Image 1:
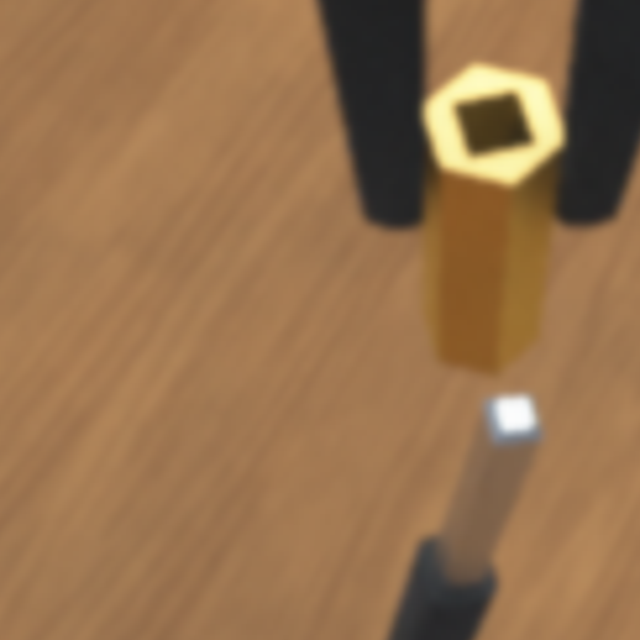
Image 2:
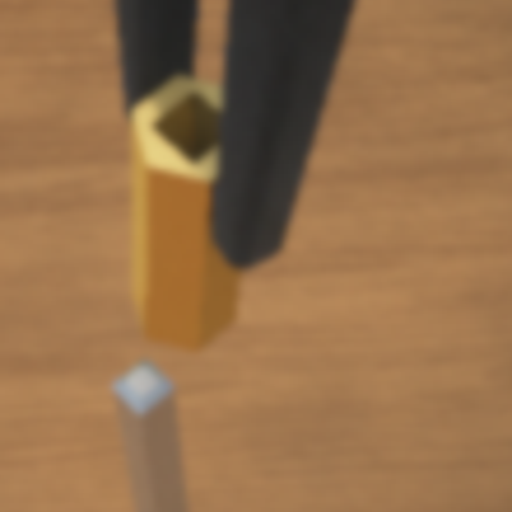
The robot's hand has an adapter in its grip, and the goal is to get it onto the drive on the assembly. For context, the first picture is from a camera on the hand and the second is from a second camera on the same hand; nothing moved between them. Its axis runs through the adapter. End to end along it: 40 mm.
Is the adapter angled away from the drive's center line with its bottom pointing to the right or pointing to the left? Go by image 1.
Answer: Right

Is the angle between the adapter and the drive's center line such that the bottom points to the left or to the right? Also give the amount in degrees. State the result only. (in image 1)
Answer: Right, 6.4°

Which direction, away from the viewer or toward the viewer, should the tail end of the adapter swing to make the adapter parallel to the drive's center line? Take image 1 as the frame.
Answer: Away

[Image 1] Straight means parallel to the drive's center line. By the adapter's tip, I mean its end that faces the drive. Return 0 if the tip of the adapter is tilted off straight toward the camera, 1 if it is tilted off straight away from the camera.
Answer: 1

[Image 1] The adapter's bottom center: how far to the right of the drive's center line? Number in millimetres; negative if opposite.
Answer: -7.3

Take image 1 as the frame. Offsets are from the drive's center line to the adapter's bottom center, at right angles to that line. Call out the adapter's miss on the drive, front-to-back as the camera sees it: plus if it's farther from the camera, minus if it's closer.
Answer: -6.0 mm

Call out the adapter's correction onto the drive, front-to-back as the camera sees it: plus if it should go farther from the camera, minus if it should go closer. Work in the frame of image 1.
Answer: +6.0 mm

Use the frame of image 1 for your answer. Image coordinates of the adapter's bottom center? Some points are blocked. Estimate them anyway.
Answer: [480, 326]

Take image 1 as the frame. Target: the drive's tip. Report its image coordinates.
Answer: [515, 414]

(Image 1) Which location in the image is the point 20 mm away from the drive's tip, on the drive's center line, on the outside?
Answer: [545, 335]

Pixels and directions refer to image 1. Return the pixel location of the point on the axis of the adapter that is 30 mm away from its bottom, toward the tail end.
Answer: [489, 179]

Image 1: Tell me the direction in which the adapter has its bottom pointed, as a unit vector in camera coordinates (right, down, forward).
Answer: [-0.02, 0.52, 0.86]

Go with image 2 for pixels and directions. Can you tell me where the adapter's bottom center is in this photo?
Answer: [184, 306]

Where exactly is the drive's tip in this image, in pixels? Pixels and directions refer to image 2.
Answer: [142, 381]

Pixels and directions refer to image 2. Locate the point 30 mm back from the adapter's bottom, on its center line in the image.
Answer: [191, 176]

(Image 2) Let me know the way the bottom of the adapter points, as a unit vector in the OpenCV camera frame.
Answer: [-0.02, 0.52, 0.86]

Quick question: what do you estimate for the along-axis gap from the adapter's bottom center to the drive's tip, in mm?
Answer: 27.2 mm

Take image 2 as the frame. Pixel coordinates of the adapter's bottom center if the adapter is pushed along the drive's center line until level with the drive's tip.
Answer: [195, 417]

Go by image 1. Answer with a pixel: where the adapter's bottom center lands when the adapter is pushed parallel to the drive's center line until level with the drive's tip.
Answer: [445, 435]

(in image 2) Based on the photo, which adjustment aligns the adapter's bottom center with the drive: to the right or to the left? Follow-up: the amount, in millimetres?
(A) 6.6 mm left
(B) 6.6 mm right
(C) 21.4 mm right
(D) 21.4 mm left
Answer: A

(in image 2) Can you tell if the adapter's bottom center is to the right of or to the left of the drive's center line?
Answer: Right

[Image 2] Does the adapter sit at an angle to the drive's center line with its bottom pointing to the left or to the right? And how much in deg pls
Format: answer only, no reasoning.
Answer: Left, 4.1°
